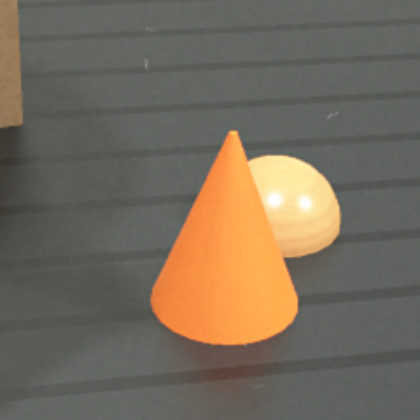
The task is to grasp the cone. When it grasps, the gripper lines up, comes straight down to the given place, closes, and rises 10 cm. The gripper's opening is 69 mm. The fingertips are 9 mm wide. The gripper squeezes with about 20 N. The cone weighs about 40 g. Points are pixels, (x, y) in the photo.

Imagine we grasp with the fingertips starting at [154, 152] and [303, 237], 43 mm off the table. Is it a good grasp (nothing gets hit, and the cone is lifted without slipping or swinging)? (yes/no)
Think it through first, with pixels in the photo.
Way in: clear.
The fingers overlap it by 22 mm from their tips.
Width at the pads: 17 mm
Once gripped, the pads press on it about 20° from head-on.
Weight: about 40 g
Center of mass: [226, 258], 1 mm horizontally from the middle of where it's gripped
The pads can hold that.
Answer: yes
